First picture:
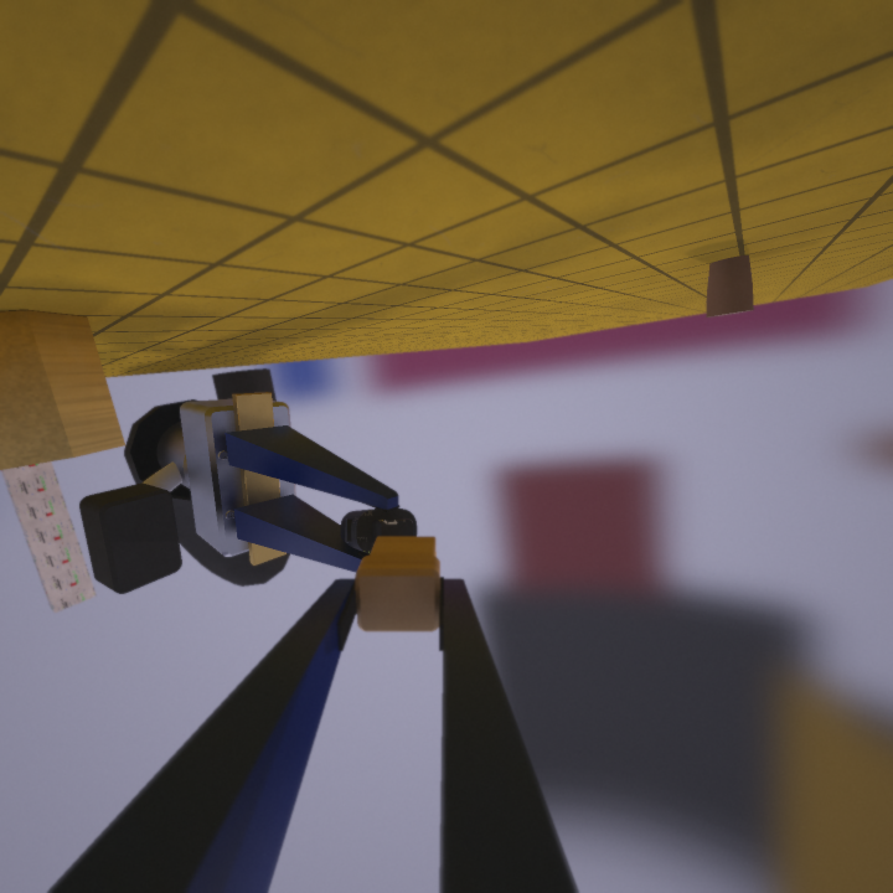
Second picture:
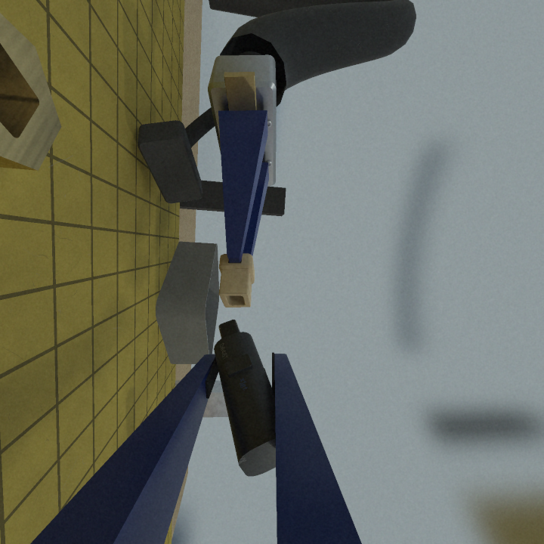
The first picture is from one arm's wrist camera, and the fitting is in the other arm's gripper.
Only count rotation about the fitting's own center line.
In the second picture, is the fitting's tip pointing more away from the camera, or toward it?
away

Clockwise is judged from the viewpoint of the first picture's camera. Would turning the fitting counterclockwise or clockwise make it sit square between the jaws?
counterclockwise
